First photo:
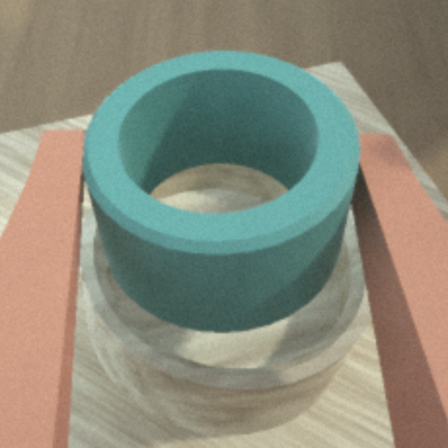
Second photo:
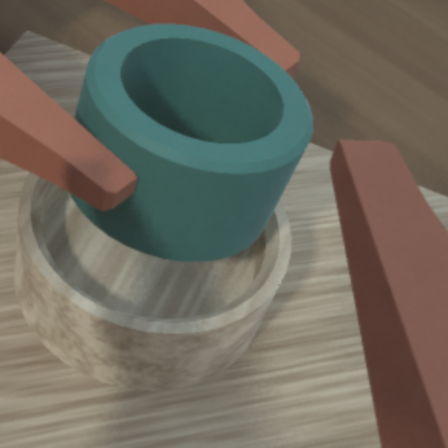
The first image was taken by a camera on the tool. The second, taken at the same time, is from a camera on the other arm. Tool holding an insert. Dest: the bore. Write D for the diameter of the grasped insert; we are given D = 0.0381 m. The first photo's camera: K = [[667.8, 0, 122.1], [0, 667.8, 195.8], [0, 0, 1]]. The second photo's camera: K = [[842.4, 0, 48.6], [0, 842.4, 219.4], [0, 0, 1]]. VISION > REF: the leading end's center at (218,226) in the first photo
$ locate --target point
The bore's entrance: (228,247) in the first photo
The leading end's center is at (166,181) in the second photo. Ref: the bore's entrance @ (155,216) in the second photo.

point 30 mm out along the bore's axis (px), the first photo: (253,123)
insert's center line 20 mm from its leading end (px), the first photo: (216,141)
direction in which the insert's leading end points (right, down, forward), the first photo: [0.13, 0.63, 0.77]
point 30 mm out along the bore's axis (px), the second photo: (187,95)
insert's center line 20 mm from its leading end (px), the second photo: (199,94)
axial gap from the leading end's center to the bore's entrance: 7.1 mm
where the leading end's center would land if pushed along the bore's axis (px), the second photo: (159,207)
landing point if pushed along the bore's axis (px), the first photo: (214,251)

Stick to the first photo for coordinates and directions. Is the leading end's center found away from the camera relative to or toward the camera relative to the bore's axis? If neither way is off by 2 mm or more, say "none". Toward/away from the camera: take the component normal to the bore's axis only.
none

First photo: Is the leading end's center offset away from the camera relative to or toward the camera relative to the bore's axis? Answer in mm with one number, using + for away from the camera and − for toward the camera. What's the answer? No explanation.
-1.4

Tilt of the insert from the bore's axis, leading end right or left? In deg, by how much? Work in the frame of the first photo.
right, 7°

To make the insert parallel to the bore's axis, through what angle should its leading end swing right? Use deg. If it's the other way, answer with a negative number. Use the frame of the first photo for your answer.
-7

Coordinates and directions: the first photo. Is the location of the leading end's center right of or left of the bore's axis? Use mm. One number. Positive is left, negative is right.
2.1

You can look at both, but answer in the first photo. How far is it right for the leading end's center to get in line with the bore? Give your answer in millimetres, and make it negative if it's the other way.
2.1

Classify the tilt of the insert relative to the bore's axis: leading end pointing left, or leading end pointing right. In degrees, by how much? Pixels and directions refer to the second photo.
left, 4°

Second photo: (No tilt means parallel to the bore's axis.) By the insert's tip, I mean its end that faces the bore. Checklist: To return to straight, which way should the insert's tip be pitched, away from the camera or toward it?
The tip should be pitched 6° away from the camera.
